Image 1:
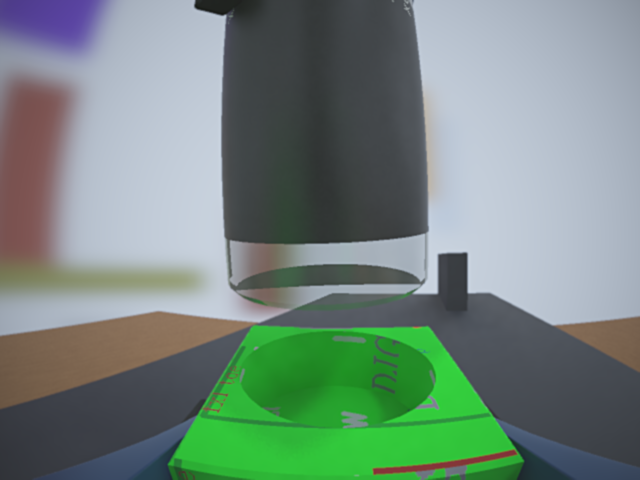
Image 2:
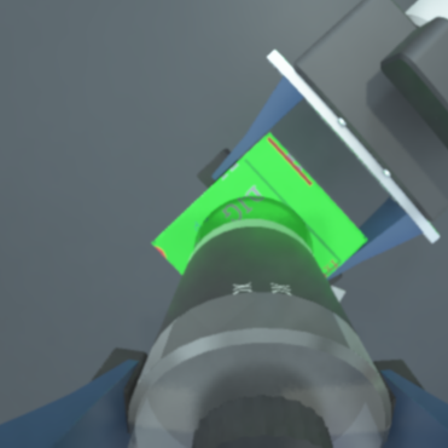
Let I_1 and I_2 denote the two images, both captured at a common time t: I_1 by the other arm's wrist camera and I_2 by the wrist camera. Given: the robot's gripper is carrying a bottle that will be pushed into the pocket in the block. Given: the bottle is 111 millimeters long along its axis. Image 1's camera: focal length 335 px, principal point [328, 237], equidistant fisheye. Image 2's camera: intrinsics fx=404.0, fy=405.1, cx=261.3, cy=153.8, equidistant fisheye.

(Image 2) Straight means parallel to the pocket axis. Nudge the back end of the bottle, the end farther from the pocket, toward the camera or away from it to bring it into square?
Toward the camera
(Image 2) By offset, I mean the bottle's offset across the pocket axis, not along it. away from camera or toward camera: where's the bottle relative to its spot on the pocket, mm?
away from camera, 4.9 mm
